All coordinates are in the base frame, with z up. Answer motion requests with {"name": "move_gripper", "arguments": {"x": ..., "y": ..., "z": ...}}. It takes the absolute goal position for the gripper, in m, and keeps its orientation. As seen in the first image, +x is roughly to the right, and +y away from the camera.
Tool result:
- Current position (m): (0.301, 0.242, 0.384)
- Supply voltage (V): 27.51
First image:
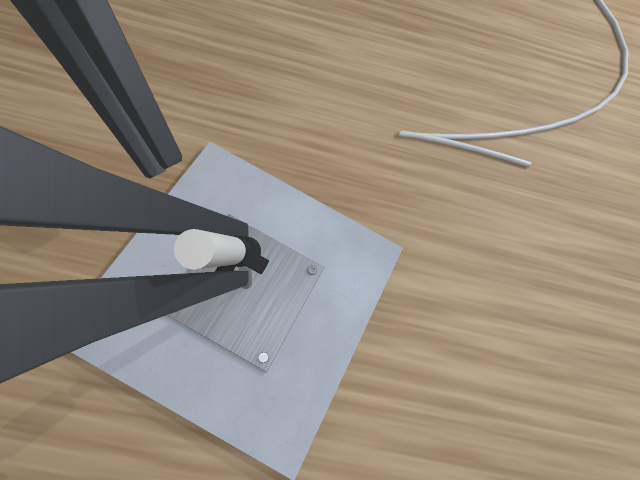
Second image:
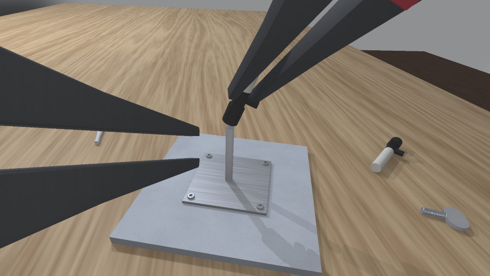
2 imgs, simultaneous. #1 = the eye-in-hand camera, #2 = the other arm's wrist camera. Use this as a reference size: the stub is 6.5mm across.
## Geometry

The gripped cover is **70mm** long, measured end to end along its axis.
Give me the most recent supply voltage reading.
27.51 V
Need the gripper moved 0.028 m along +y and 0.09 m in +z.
{"name": "move_gripper", "arguments": {"x": 0.301, "y": 0.270, "z": 0.474}}
